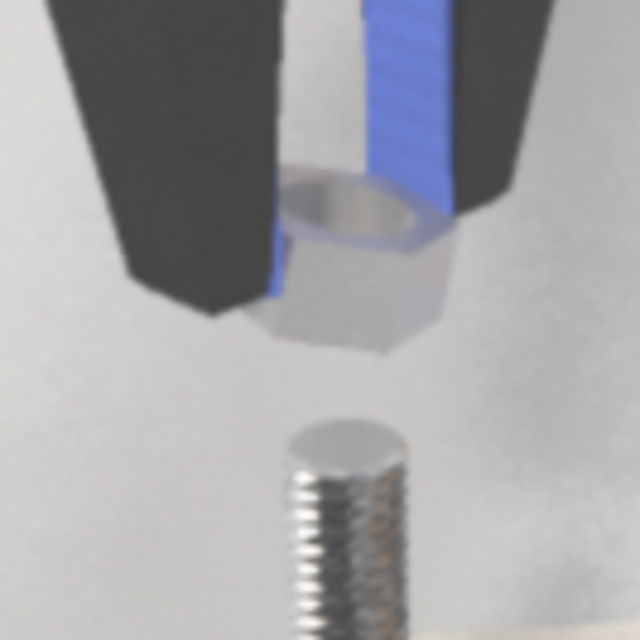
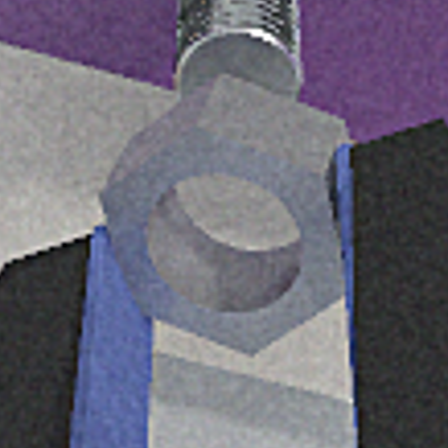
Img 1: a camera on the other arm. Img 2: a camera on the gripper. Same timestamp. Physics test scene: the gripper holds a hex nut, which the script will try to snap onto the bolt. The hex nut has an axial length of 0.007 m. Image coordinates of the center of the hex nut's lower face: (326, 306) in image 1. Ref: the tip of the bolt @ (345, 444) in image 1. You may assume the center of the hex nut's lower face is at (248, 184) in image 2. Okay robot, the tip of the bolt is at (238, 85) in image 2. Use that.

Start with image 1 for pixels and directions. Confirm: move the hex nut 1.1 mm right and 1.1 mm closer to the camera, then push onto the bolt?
No. Swing the hex nut's back end 12 degrees left and 2 degrees closer to the camera, pivoting on its leading end. Then make that move, and push it straight on.
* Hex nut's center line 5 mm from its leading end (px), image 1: (341, 234)
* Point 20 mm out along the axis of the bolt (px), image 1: (341, 154)
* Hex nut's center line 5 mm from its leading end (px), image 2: (230, 228)
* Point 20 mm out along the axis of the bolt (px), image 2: (237, 270)
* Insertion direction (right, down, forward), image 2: [0.00, -0.56, 0.83]
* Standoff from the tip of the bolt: 9.1 mm
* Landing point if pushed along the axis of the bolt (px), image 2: (248, 105)
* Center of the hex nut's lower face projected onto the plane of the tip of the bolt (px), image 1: (328, 437)
